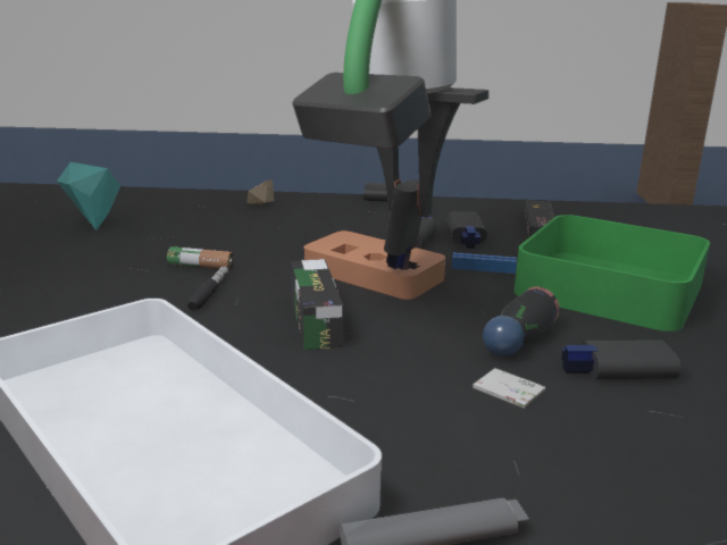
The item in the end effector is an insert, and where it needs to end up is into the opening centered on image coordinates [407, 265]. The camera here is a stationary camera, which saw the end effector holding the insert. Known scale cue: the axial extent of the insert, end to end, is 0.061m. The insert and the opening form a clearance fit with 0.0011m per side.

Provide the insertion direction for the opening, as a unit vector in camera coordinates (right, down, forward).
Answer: [-0.02, 0.93, 0.37]
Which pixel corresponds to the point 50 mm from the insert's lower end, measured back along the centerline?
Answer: (409, 200)
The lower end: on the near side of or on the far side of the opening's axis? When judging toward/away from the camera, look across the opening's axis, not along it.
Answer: near side
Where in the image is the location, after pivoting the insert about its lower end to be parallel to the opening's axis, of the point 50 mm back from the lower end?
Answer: (399, 197)
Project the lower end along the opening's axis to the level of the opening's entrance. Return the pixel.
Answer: (396, 270)
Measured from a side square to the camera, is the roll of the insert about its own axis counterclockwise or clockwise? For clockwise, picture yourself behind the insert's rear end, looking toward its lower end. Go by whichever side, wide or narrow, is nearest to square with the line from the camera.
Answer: clockwise
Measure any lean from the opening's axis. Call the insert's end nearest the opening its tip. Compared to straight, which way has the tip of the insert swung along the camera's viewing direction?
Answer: Away from the camera
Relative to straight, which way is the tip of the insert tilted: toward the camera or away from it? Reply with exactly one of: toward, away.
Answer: away
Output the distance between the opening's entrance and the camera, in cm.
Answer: 52.7 cm
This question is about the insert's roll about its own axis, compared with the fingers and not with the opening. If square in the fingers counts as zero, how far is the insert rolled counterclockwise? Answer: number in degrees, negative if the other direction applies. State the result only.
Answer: 0
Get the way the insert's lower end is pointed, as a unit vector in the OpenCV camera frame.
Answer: [-0.15, 0.88, 0.45]
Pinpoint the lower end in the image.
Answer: (396, 265)
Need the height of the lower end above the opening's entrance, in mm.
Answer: 3.8 mm
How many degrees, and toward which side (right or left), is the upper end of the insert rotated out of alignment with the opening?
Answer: 8° to the right
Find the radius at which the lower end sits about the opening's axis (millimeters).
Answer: 13.1 mm
